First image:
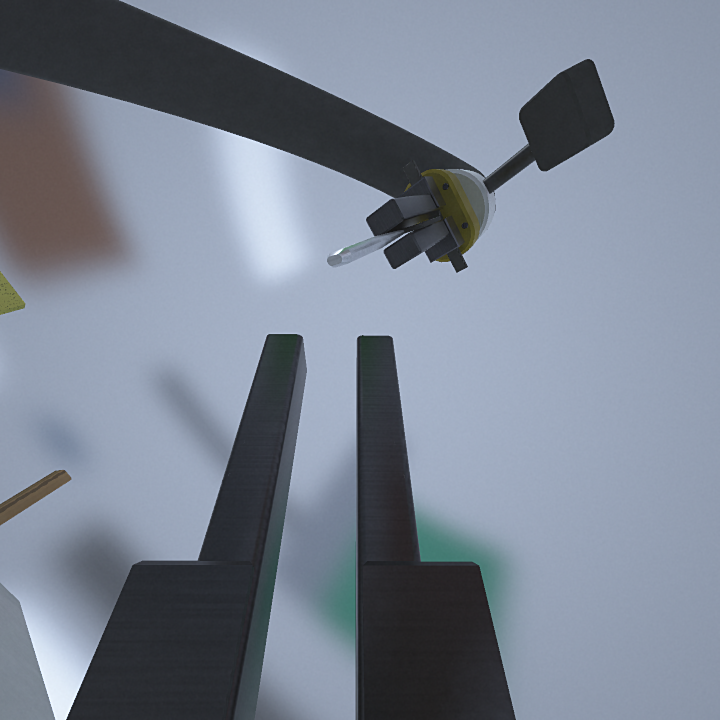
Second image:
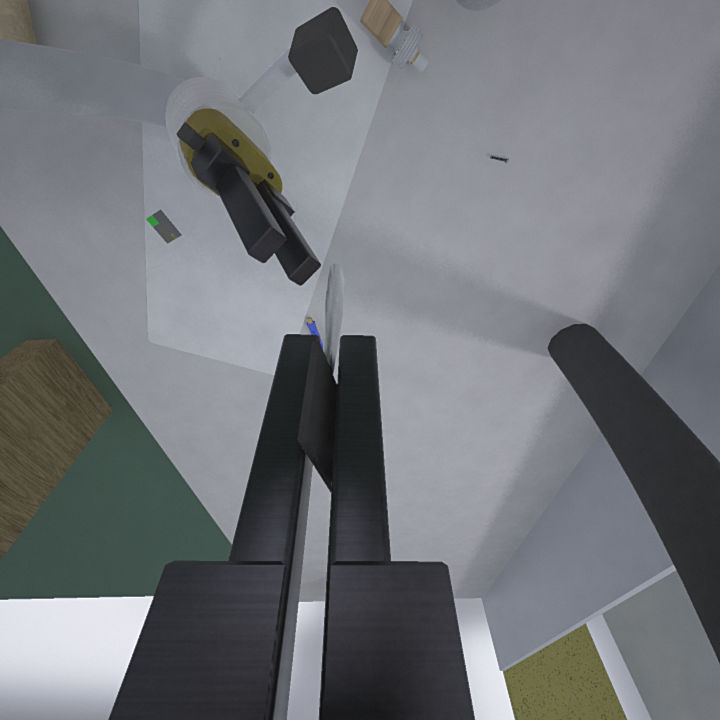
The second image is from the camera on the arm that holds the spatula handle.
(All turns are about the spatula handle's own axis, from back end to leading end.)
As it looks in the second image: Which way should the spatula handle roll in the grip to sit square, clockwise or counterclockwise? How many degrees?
Clockwise, 14°
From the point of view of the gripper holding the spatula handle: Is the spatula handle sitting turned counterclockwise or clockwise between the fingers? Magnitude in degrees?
Counterclockwise, 14°
